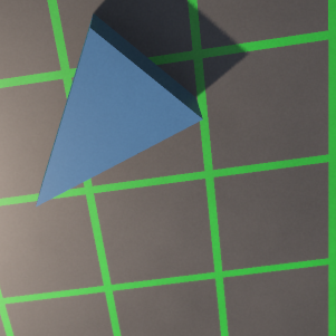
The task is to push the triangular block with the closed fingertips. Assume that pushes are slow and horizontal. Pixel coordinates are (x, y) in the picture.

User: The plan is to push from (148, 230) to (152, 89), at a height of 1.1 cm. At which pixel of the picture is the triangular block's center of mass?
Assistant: (108, 110)

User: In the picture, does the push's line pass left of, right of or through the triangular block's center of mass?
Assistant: Right of it

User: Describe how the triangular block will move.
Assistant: It slides, and turns counterclockwise by about 30° (seen from above).
